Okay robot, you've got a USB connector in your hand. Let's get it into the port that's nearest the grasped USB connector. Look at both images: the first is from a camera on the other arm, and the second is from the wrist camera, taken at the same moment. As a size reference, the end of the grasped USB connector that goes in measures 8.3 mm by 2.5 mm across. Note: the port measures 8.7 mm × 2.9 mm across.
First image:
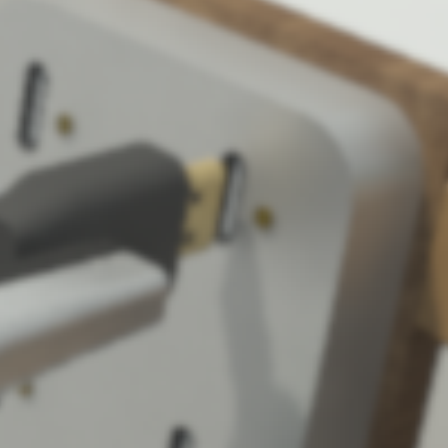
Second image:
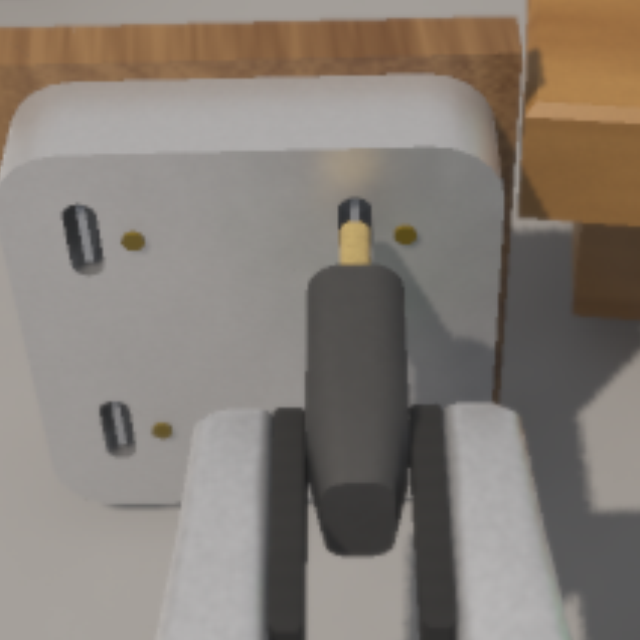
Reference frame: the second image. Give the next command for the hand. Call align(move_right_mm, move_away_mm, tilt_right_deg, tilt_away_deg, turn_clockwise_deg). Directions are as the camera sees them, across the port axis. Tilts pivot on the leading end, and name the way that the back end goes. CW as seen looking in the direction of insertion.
align(0.0, 0.0, 0, 0, 0)
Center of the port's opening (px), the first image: [227, 199]
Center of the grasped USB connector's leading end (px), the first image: [208, 204]
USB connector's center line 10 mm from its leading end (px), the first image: [127, 228]
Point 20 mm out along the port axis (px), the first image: [64, 247]
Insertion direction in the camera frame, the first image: [0.76, -0.28, 0.59]
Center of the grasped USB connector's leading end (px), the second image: [355, 253]
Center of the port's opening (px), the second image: [355, 234]
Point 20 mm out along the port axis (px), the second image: [359, 424]
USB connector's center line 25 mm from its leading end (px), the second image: [358, 507]
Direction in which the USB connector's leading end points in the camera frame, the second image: [-0.02, -0.64, 0.77]
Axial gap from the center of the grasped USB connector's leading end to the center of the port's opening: 2.3 mm
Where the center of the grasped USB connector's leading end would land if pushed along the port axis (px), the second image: [354, 234]
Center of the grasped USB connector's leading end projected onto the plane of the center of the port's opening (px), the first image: [226, 199]
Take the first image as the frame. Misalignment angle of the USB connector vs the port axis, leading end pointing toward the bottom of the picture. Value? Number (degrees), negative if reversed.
0.0
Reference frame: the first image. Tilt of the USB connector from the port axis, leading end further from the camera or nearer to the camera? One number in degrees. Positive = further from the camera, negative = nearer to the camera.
-0.4
